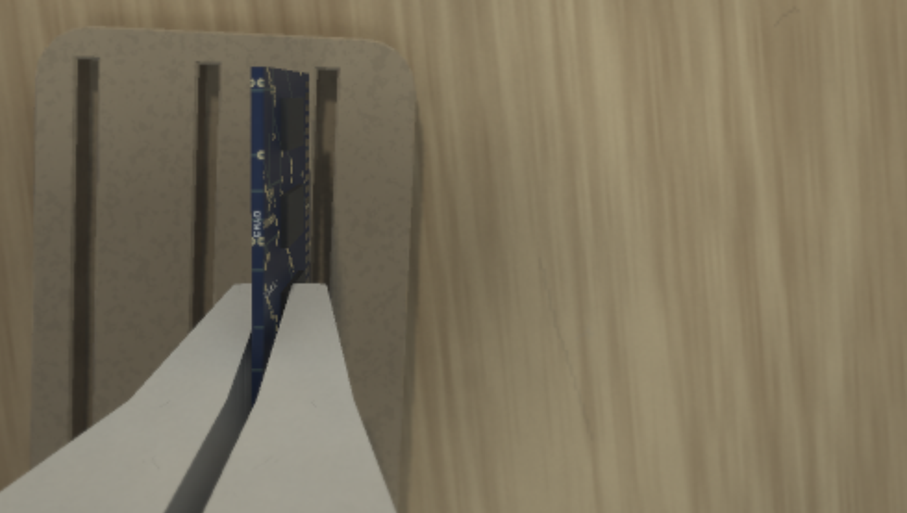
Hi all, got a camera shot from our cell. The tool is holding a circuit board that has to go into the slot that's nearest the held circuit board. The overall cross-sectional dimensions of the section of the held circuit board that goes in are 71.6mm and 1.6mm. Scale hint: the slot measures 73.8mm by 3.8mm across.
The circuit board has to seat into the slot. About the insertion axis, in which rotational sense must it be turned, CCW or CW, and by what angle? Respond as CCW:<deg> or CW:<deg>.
CW:3

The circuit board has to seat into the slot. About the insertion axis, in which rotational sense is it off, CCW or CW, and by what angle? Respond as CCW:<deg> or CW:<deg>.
CCW:3

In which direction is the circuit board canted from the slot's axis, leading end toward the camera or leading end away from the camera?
away

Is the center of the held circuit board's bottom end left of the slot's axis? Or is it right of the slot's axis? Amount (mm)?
left, 1.8 mm

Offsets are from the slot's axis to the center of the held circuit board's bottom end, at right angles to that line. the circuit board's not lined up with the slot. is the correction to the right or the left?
to the right

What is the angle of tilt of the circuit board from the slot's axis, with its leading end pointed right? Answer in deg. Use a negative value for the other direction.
+5

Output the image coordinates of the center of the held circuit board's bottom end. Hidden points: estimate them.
x=305, y=276

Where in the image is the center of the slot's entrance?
x=320, y=264

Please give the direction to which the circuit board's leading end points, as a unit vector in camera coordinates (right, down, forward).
[0.00, 0.00, 1.00]

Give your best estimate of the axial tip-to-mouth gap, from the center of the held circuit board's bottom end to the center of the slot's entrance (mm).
9.4 mm

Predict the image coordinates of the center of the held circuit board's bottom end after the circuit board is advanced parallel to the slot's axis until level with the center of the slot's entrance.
x=311, y=261

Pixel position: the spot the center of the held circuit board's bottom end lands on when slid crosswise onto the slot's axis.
x=314, y=280

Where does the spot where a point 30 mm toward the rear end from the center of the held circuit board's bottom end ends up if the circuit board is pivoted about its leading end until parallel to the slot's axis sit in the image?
x=278, y=346
